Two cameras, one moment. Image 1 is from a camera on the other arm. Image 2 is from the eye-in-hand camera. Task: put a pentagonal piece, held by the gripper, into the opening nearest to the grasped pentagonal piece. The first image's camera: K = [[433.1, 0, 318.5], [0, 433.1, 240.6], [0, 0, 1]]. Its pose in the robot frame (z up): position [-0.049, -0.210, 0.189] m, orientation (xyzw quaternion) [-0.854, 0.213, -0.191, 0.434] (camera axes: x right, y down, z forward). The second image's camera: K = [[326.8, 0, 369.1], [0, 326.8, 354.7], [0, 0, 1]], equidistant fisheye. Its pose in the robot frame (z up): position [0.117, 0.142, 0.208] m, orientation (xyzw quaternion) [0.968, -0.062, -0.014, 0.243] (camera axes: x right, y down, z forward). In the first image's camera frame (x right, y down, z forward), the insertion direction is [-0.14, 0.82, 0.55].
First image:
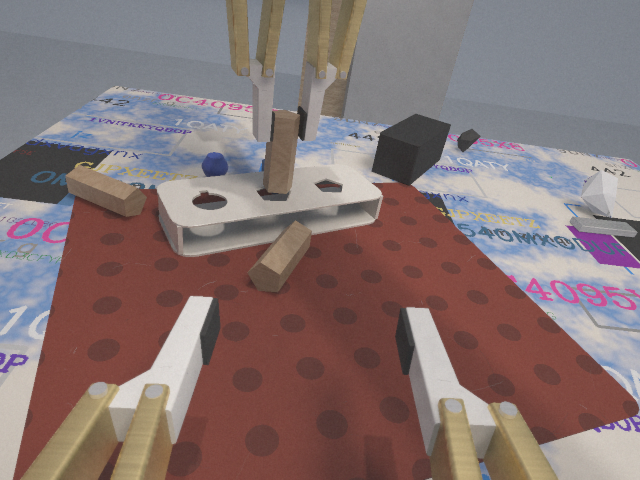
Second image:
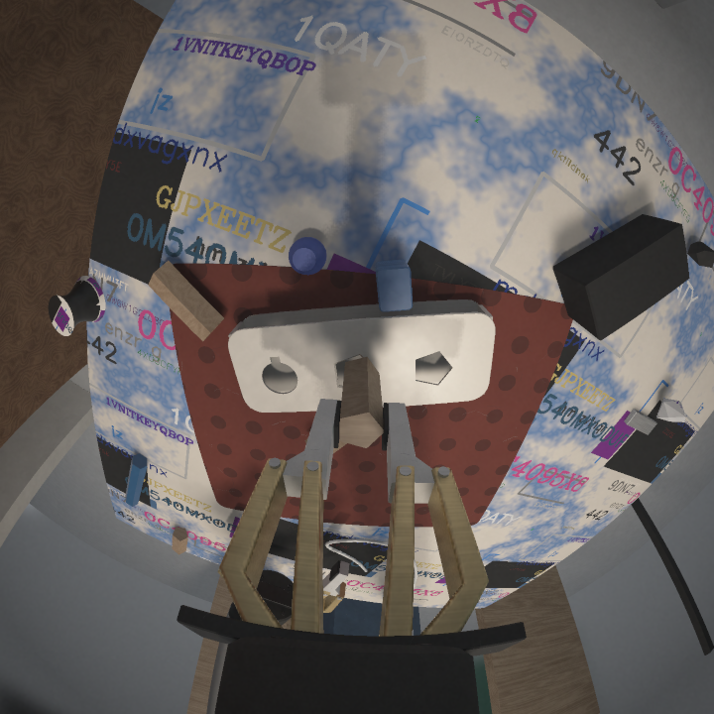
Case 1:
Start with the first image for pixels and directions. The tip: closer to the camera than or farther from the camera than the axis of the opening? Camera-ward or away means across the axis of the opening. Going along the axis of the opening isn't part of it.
Farther

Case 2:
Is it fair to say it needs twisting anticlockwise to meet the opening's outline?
Yes

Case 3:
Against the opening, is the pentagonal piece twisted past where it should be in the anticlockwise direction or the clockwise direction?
clockwise

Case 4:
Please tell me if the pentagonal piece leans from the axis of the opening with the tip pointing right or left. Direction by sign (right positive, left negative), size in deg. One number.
0

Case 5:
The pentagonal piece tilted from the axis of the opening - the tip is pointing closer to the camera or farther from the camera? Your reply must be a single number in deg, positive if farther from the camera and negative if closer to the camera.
-2

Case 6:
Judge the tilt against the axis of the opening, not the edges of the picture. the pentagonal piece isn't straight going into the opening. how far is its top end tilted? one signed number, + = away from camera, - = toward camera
+2°

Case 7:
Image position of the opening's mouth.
(273, 192)

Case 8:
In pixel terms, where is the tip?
(277, 187)

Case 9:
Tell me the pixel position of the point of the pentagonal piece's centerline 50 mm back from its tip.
(284, 121)

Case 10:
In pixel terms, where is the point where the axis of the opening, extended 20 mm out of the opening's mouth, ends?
(276, 168)

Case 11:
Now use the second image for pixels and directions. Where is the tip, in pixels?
(360, 372)

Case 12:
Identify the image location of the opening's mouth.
(354, 374)

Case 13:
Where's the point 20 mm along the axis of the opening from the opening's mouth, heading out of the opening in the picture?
(353, 392)

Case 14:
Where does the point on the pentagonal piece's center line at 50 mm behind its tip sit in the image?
(360, 424)

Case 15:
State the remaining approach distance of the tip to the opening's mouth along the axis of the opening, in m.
0.0026 m

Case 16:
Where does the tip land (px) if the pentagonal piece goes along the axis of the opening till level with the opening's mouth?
(360, 370)

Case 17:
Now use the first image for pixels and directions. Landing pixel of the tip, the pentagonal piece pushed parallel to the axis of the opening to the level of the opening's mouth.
(277, 190)
